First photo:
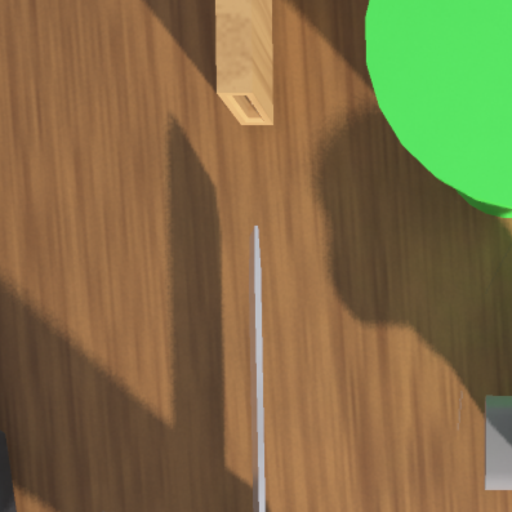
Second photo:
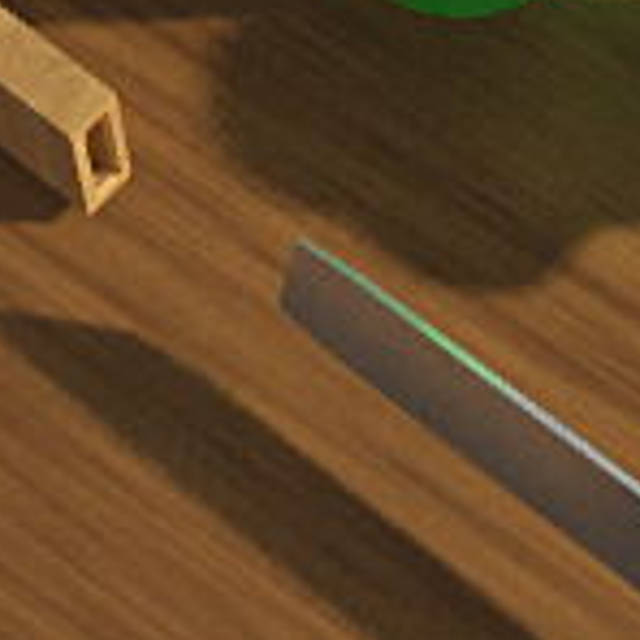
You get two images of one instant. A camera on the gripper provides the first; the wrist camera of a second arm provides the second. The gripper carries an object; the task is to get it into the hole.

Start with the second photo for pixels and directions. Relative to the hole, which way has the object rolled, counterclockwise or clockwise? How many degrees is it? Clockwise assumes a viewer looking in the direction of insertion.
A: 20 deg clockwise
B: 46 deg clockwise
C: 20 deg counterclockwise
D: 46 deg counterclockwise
A

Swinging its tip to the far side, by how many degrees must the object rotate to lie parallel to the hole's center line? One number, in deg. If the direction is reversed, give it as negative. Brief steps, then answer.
If it were straight, the object would be seen about 72° from end-on
It's seen about 72° from end-on
Its tail end leans 72 - 72 = 0°
Answer: 0

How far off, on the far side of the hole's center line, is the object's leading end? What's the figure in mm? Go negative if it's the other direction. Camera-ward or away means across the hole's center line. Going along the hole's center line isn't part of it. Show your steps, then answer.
The second photo: tip at (288,271), hole at (102,156)
The first photo: tip at (253,231), hole at (246,109)
Let g be the gap along the axis, d the offset away from the second photo's camera, and s the offset downward in the second photo
s ≈ -2.4 mm
In the second photo it looks 21.8 mm out along the axis: 0.92 g + 0.38 d = 21.8
In the first photo it looks 1.1 mm across the axis (right is positive): 0.54 d - 0.84 s = 1.1
Solving: g = 24.4 mm, d = -1.7 mm
Answer: -1.7

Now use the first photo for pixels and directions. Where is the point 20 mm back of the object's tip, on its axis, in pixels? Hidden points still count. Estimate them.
(255,334)

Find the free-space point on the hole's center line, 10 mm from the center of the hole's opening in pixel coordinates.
(247,161)

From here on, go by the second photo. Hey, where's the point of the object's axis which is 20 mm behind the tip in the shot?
(443,389)

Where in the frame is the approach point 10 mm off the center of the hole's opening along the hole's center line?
(173,211)

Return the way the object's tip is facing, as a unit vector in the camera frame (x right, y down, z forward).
[-0.76, -0.58, 0.31]

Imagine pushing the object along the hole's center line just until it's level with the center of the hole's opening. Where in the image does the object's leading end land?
(111,134)

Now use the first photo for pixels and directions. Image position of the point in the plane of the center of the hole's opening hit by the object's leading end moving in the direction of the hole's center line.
(252,105)
